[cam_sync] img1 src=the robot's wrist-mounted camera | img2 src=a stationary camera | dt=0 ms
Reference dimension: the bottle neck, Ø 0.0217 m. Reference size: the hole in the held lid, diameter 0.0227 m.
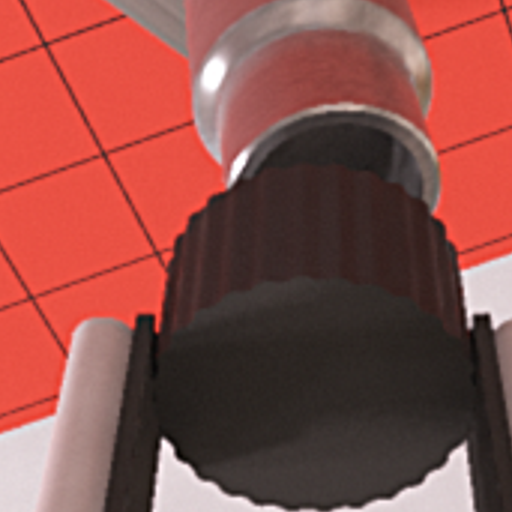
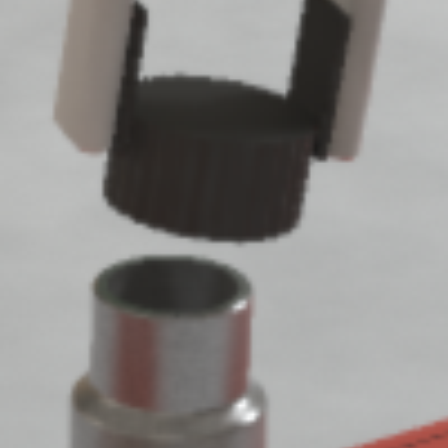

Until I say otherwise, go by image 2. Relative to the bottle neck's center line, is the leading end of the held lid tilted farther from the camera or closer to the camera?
Closer
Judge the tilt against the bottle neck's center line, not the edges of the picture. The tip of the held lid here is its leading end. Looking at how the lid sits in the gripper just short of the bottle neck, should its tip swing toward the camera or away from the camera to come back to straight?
Its tip should swing 2.4° away from the camera.
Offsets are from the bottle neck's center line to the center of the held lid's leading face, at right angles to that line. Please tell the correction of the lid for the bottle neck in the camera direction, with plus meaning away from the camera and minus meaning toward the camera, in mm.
-1.1 mm
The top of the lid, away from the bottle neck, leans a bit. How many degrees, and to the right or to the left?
6.9° to the right
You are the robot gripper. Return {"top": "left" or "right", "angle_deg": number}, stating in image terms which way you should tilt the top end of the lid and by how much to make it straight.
{"top": "left", "angle_deg": 6.9}
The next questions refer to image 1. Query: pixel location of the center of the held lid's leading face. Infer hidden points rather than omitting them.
(314, 280)
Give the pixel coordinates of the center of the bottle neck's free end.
(335, 196)
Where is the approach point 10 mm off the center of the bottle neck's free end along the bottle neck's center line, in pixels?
(350, 267)
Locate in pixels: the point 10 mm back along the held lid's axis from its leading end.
(314, 365)
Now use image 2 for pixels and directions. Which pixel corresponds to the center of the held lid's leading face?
(201, 205)
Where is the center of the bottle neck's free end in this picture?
(172, 285)
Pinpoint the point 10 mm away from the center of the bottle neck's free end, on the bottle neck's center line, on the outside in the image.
(174, 216)
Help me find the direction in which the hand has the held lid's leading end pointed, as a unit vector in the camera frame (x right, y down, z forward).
[-0.10, 0.91, 0.40]
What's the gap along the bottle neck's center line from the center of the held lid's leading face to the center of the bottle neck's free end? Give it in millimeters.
11.3 mm
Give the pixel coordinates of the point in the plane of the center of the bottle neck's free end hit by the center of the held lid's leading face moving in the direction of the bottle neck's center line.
(198, 282)
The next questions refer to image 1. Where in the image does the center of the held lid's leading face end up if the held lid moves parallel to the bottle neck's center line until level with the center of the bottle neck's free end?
(299, 199)
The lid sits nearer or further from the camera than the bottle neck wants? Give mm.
Nearer, 0.6 mm.
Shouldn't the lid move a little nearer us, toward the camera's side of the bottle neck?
No
